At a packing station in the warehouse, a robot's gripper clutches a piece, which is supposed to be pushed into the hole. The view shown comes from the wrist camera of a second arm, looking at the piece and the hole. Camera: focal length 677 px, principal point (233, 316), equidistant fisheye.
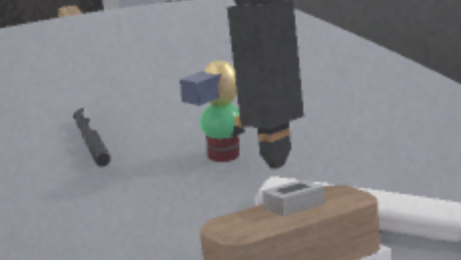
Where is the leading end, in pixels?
(277, 167)

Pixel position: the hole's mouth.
(292, 188)

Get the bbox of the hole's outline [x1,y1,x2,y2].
[273, 182, 311, 194]

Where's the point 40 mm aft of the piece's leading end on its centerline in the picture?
(262, 23)

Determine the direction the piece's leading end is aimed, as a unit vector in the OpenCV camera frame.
[0.11, 0.87, 0.48]

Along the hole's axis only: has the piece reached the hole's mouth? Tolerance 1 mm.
No

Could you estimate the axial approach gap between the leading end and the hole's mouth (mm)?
7.2 mm

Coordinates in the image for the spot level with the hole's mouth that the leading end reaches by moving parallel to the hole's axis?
(280, 191)

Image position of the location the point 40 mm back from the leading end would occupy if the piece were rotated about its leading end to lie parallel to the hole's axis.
(259, 23)

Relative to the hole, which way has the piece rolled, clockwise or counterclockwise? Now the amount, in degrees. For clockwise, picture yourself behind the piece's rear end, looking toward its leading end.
Unclear from this view: probably between 4° counterclockwise and 36° counterclockwise. A closer look or another angle would help.

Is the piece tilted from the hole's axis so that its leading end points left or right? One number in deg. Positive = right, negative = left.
-1

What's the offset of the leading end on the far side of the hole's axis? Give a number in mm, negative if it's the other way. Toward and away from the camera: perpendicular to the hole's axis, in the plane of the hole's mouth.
-2.3

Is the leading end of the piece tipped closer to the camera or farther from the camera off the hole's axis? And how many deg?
Farther, 2°

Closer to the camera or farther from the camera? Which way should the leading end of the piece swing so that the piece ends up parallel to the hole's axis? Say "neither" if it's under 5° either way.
neither

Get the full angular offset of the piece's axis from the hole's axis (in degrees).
3°
